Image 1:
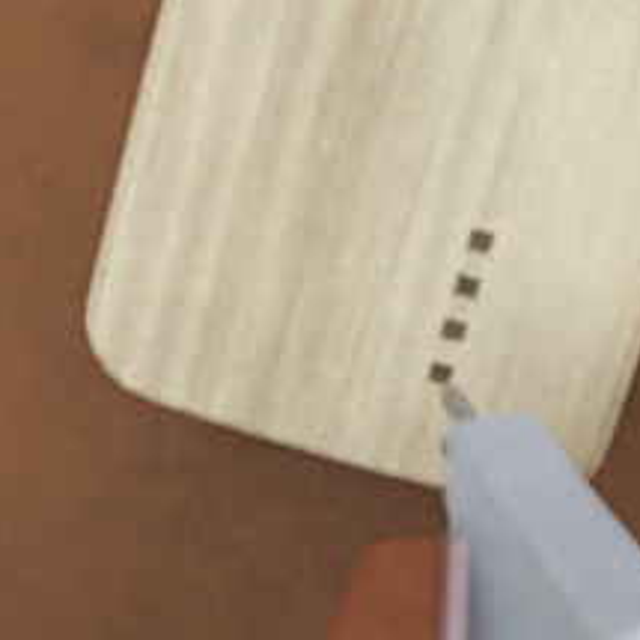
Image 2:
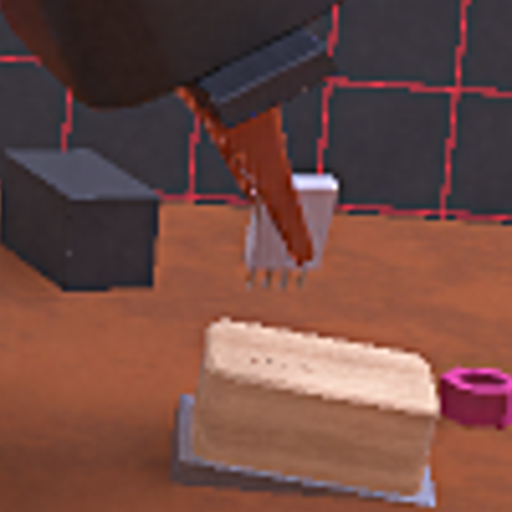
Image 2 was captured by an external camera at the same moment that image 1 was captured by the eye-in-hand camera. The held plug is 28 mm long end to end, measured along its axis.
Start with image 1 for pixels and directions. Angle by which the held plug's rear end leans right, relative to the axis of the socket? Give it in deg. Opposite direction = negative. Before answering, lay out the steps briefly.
Tip at x=450, y=467
10 mm back along its center line: x=507, y=557
If it were straight, that would be at x=439, y=548
The difference has a component of 69.7 px right
At about 19.06 px/mm, that's 69.7 / 19.06 = 3.7 mm
Its rear end leans asin(3.7 / 10) = 22° that way, so its tip points left
Answer: 22
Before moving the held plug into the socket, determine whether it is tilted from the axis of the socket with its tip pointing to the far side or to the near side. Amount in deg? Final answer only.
near side, 3°
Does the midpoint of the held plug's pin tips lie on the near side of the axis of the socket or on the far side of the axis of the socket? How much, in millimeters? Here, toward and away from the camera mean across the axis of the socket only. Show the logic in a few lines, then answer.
Image 1: tip at x=450, y=467, socket at x=460, y=310
Image 2: tip at x=274, y=288, socket at x=279, y=363
Let g be the gap along the axis, d the offset away from image 1's camera, and s the offset to the right in image 1
s ≈ 0.8 mm
In image 1 it looks 9.8 mm out along the axis: 0.36 g + 0.93 d - 0.01 s = 9.8
In image 2 it looks 14.9 mm out along the axis: 0.96 g - 0.06 d - 0.29 s = 14.9
Solving: g = 16.0 mm, d = 4.3 mm
Answer: far side, 4.3 mm
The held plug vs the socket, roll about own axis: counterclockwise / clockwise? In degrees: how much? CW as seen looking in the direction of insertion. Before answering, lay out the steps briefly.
Across its tip, its midline runs from x=441, y=469 to x=458, y=466
Matched to the socket, that would run from x=441, y=467 to x=458, y=468
So it's rolled about 16° counterclockwise
Answer: counterclockwise, 16°
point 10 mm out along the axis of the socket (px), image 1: x=451, y=364
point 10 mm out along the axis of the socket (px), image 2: x=288, y=318
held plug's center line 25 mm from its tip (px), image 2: x=297, y=191
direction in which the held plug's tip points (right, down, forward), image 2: [-0.16, 0.80, 0.58]
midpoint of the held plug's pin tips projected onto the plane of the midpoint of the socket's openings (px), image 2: x=259, y=362
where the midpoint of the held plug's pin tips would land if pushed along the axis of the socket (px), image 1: x=463, y=367
